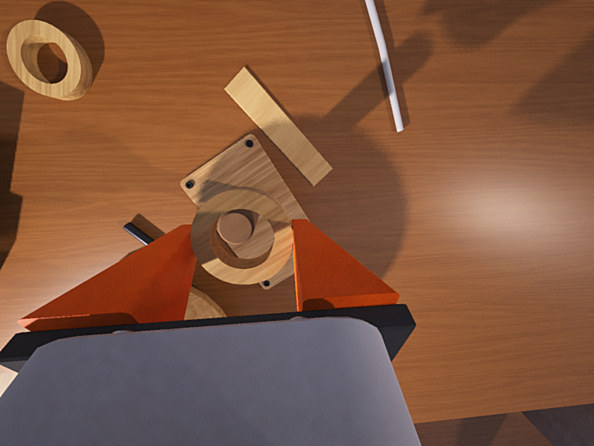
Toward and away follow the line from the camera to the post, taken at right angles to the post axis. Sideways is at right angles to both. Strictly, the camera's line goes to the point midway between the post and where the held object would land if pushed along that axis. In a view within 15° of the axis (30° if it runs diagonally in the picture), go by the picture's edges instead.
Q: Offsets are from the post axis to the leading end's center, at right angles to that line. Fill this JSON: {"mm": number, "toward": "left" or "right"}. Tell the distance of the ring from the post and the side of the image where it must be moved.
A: {"mm": 4.6, "toward": "left"}

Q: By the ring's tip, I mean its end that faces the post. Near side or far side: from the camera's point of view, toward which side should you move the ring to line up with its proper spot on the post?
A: Far side
